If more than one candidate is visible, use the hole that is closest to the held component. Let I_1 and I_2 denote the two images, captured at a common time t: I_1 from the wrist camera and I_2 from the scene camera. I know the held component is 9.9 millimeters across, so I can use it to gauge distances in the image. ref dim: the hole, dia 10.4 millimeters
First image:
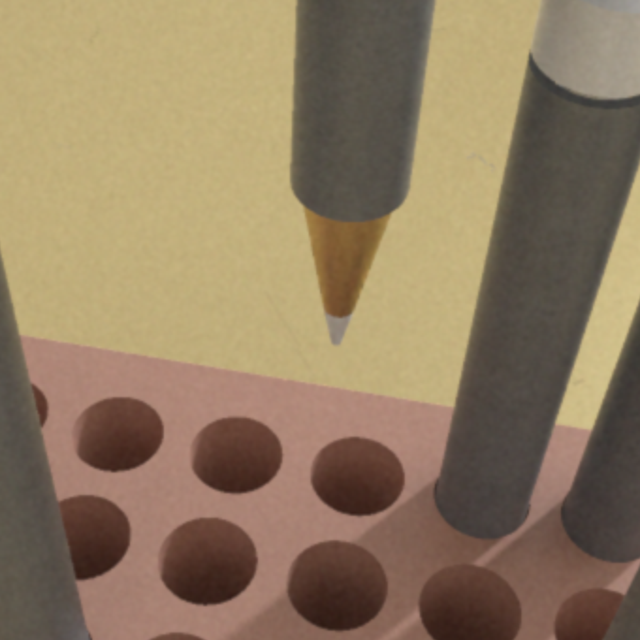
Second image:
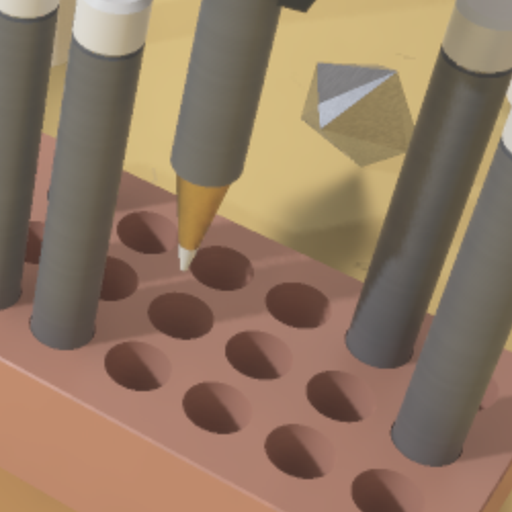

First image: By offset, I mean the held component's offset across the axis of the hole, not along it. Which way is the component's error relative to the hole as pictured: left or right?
Left
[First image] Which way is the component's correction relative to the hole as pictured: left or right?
Right
